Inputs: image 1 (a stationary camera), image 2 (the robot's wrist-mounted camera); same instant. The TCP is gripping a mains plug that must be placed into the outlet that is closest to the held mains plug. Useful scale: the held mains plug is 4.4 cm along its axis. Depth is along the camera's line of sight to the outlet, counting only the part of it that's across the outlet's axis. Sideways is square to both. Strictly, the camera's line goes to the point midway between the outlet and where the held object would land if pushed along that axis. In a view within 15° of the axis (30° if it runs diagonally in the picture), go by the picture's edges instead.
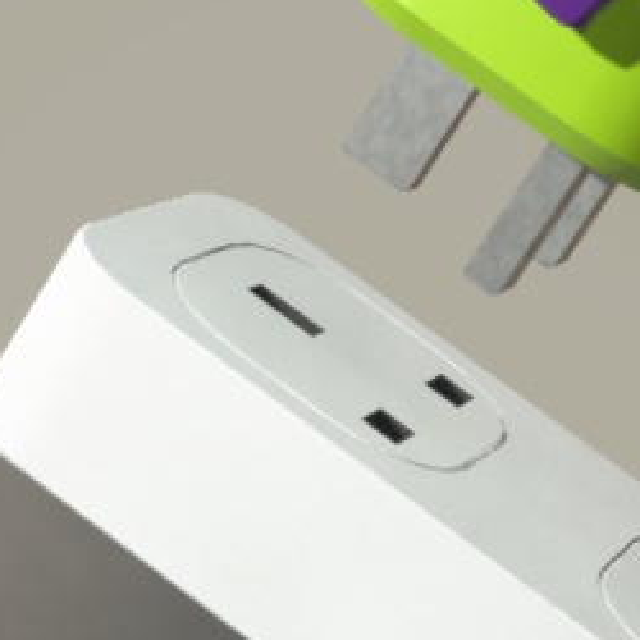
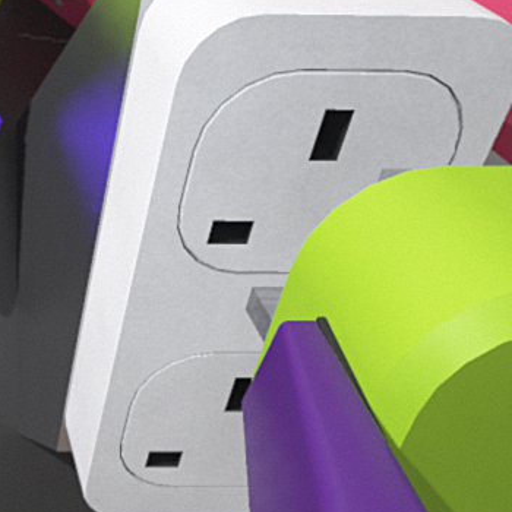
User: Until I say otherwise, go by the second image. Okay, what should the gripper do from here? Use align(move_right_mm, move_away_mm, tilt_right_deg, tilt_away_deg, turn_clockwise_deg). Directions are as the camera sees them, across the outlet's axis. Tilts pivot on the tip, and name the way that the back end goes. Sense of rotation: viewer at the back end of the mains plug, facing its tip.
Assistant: align(0.1, -0.1, 0, 0, 0)
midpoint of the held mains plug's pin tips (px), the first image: [437, 214]
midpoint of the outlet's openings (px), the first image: [345, 353]
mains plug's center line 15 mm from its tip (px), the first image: [519, 89]
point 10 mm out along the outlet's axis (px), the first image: [397, 273]
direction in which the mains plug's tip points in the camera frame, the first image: [-0.53, 0.78, 0.33]
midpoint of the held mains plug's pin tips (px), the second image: [365, 241]
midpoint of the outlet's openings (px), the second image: [315, 180]
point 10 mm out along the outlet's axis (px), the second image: [343, 213]
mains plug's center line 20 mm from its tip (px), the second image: [438, 329]
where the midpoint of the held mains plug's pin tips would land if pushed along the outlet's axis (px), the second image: [315, 181]
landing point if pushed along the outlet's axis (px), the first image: [346, 354]
